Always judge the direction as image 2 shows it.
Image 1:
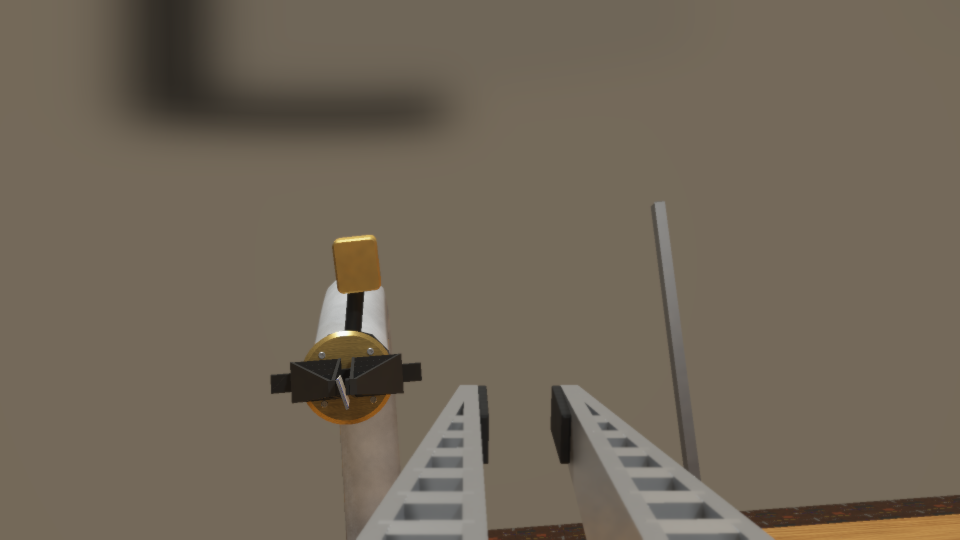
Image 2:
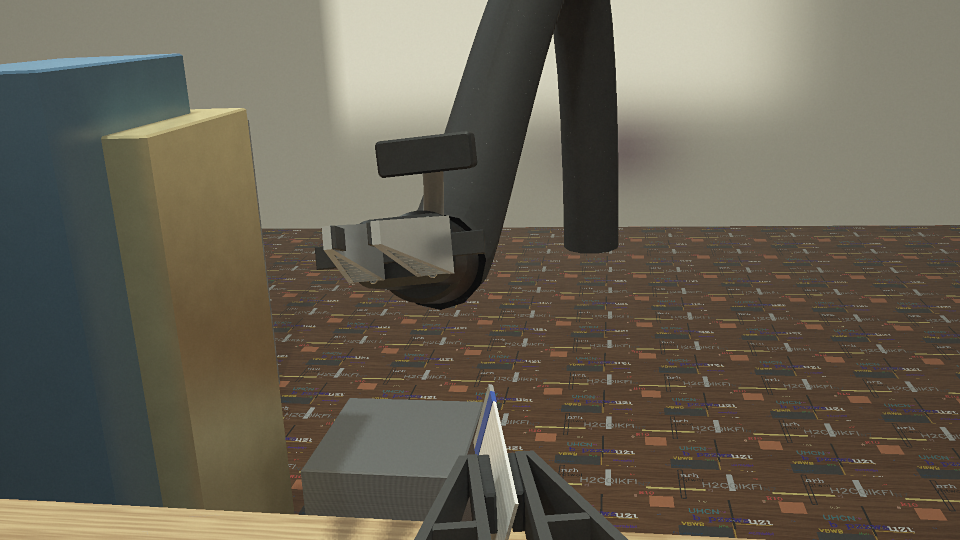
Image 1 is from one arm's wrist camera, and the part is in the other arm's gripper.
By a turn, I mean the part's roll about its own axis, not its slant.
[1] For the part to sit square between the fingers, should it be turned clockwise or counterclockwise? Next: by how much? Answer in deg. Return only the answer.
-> Counterclockwise, 16°
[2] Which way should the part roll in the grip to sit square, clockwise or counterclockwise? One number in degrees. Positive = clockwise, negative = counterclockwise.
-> -16
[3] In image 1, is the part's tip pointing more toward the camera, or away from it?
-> Toward
